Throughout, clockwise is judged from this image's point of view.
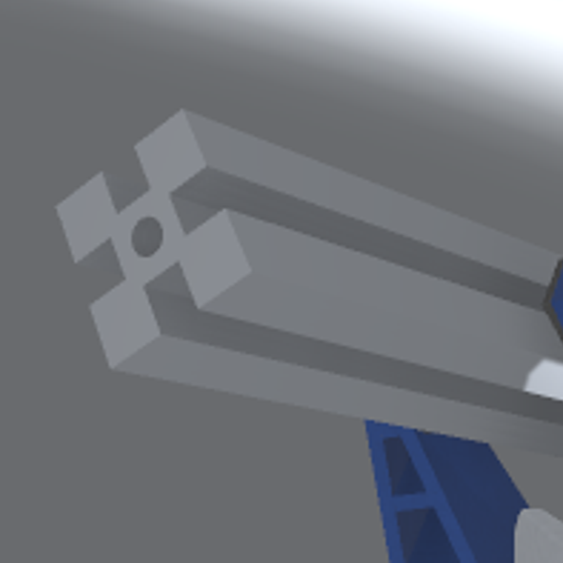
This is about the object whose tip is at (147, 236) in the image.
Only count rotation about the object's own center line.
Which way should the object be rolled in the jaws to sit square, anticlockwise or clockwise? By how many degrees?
18° clockwise
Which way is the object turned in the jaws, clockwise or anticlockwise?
Anticlockwise
